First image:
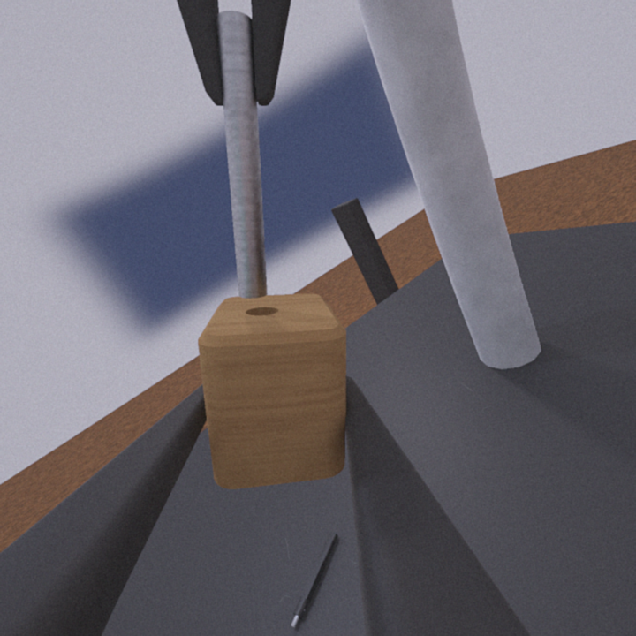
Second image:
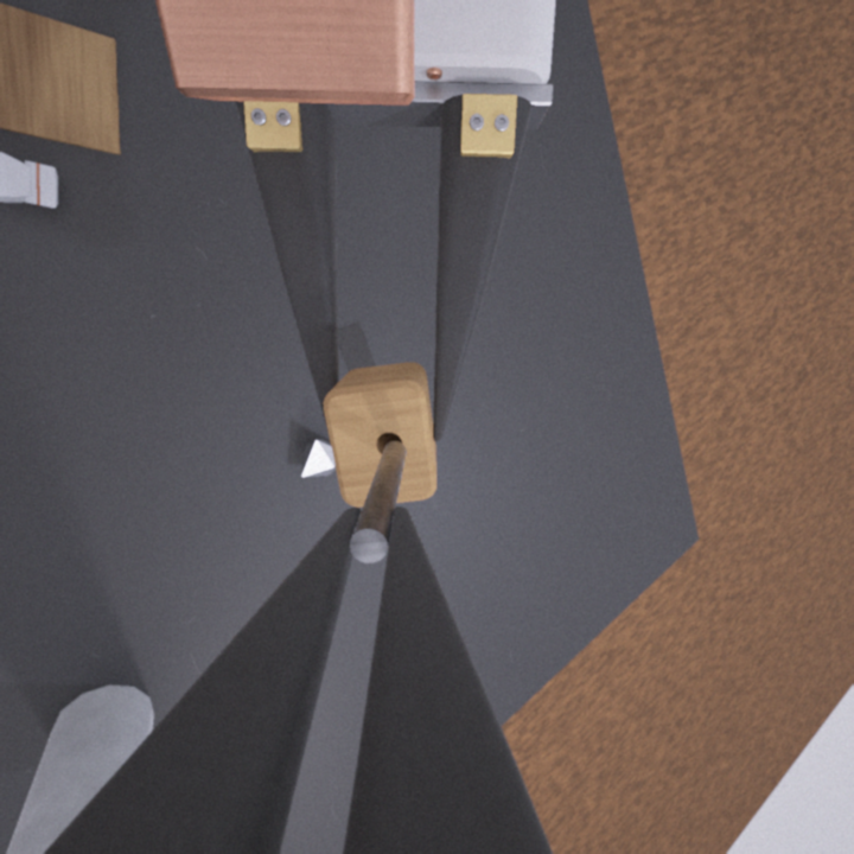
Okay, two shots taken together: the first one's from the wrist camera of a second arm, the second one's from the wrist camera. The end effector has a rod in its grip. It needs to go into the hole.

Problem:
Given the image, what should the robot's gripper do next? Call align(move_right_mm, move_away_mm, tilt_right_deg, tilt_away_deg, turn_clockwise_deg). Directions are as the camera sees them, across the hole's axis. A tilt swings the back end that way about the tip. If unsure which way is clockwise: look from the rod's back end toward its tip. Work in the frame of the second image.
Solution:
align(-2.5, -0.4, 1, 3, 0)
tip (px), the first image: (253, 294)
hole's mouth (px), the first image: (262, 311)
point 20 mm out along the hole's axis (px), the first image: (257, 239)
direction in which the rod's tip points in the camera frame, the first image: [0.00, 0.95, 0.32]
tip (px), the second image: (395, 452)
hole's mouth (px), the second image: (389, 444)
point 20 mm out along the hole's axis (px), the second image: (383, 466)
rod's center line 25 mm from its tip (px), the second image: (387, 478)
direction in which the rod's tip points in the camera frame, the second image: [0.01, -0.25, 0.97]
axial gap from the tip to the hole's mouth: 4.7 mm
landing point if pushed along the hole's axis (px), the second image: (396, 447)
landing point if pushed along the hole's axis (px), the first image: (254, 310)
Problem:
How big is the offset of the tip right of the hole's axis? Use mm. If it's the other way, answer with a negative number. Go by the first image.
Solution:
-2.2
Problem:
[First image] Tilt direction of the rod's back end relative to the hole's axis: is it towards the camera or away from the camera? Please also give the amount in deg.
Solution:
3° towards
